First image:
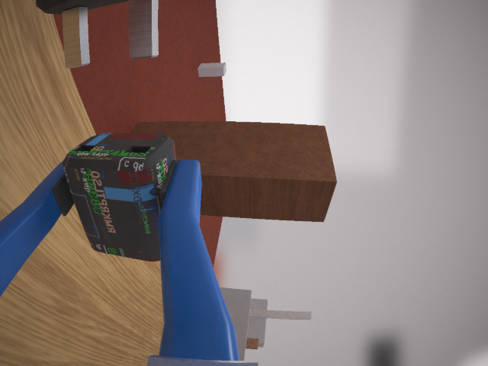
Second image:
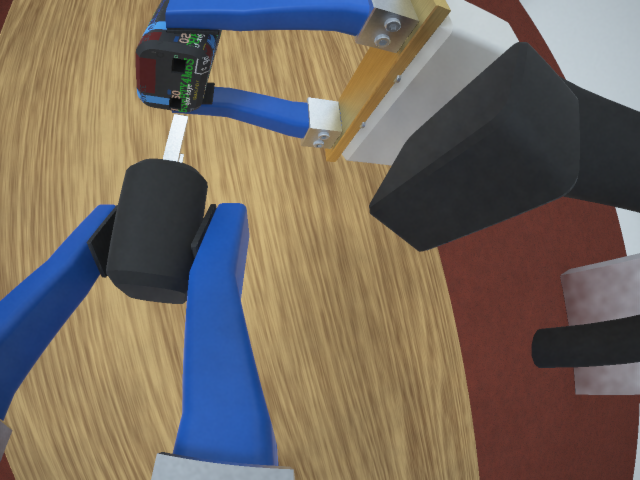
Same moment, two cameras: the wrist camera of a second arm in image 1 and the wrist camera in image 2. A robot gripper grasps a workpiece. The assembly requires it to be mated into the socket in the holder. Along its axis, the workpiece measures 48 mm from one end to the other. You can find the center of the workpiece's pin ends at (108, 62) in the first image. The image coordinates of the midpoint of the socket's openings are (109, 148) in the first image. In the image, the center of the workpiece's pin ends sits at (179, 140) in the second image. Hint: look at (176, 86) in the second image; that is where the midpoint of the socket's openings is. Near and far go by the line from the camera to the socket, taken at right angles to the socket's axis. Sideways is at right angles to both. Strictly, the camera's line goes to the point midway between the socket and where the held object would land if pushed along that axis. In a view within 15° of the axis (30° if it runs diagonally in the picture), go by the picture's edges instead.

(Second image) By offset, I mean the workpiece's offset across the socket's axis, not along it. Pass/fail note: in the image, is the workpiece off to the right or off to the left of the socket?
Off to the right
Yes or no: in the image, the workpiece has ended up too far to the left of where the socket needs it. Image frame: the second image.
No
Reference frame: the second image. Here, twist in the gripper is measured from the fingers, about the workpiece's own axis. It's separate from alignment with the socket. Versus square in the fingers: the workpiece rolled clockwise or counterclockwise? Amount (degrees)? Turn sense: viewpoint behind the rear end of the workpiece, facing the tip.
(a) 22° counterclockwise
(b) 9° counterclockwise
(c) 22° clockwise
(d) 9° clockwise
c
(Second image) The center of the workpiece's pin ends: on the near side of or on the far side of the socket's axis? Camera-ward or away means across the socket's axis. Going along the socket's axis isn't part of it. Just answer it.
Near side
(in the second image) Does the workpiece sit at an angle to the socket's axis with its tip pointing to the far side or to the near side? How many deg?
0°
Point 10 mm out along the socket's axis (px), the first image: (105, 119)
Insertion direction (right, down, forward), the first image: [-0.04, 0.86, 0.50]
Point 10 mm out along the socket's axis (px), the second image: (170, 106)
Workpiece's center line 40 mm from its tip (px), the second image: (156, 265)
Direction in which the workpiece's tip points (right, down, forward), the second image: [0.01, -0.96, 0.29]
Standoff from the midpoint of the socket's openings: 28.6 mm
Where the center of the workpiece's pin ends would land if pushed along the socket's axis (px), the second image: (196, 74)
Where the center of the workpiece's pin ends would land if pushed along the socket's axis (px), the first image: (120, 158)
